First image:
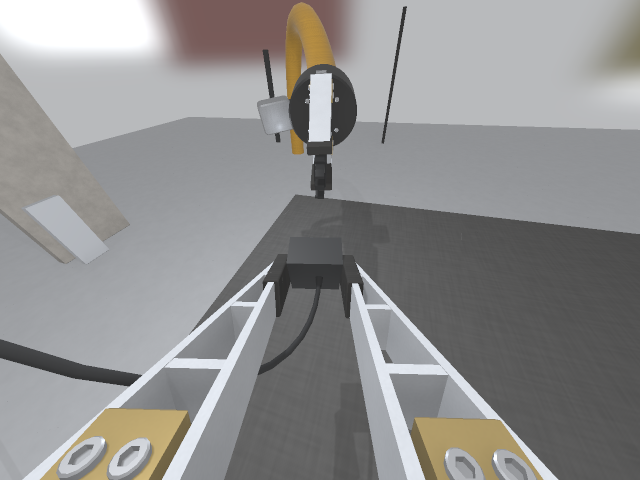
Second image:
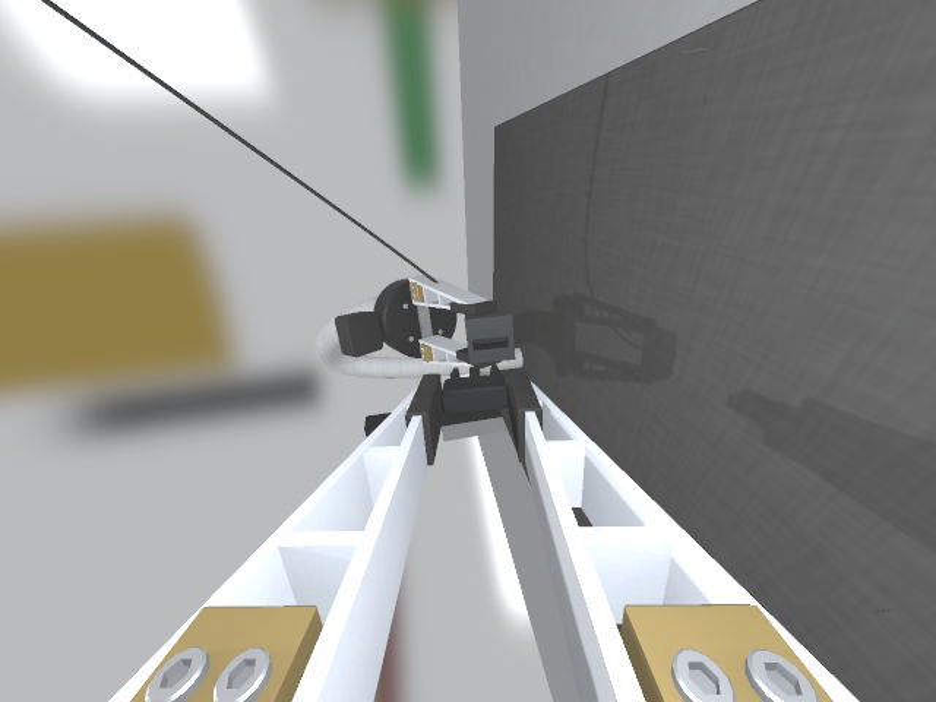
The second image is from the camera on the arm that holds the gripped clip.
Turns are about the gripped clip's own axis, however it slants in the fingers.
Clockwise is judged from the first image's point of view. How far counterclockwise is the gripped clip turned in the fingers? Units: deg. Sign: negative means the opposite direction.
-2.9
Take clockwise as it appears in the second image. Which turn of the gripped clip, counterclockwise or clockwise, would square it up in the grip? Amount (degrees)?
2.9° clockwise
